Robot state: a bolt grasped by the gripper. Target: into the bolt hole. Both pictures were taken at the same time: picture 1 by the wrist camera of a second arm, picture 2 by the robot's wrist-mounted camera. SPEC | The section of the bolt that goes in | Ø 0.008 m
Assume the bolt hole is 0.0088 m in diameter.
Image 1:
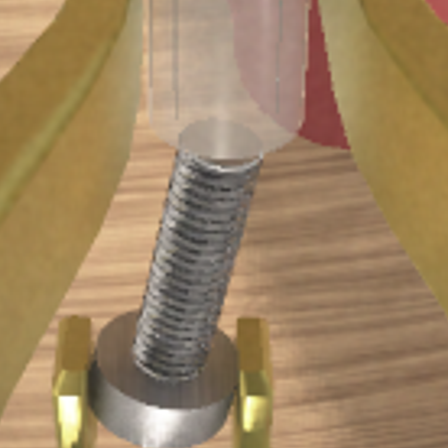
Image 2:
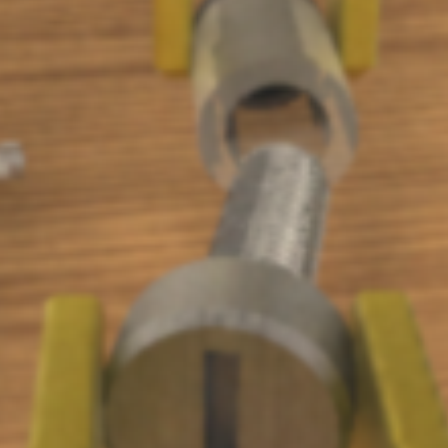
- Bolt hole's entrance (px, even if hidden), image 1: (225, 113)
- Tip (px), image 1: (222, 141)
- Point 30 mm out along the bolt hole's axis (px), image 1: (219, 354)
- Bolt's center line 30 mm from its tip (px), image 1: (166, 367)
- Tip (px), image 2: (281, 187)
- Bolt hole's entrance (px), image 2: (278, 134)
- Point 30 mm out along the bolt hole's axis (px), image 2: (314, 311)
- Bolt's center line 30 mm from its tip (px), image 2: (233, 380)
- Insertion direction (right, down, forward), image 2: [-0.03, -0.37, 0.93]
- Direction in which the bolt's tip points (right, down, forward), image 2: [0.14, -0.36, 0.92]
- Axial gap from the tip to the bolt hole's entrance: 4.9 mm
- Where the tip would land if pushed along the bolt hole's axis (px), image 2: (276, 163)
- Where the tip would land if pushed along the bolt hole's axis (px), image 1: (223, 97)
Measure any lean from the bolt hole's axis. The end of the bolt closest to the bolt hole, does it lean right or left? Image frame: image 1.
It leans right.
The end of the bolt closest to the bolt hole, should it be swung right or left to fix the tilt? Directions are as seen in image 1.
It should be swung left.
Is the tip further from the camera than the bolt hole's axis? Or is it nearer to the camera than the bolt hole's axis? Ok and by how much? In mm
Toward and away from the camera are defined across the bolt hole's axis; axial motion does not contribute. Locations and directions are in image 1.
Further, 2.6 mm
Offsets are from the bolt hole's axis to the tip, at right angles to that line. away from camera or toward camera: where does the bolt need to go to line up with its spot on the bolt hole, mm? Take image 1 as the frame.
toward camera, 2.6 mm
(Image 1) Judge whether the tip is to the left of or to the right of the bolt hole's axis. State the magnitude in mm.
Left, 0.2 mm
